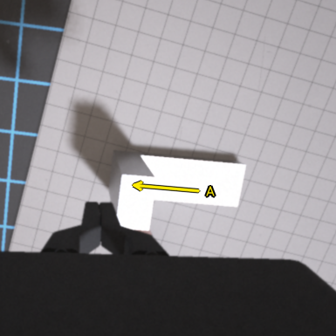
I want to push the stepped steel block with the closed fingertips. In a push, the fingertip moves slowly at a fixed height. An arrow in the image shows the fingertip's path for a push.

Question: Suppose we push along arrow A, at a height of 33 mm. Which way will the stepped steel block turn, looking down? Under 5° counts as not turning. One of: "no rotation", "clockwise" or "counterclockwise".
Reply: no rotation
